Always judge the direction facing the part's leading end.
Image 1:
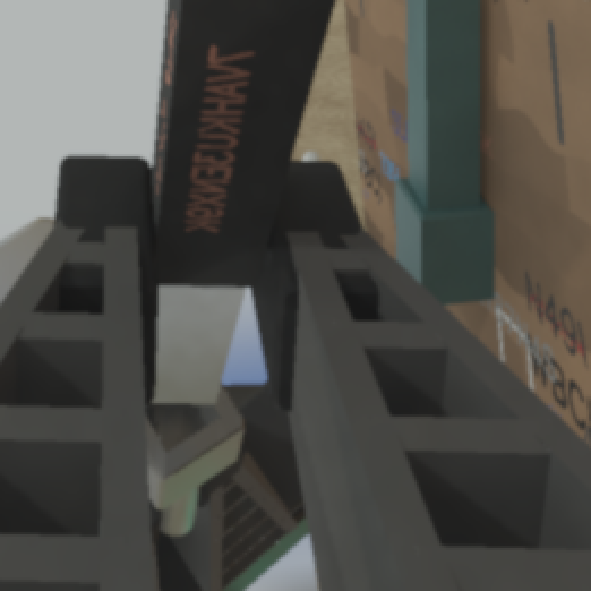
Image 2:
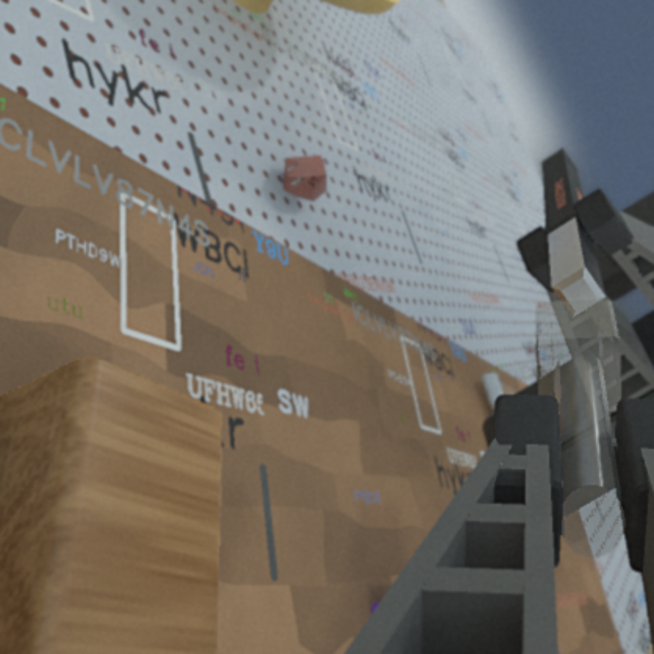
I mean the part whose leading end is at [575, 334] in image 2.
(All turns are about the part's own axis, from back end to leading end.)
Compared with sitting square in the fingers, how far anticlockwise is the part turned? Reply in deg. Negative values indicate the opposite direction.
-5
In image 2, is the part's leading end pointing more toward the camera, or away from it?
away
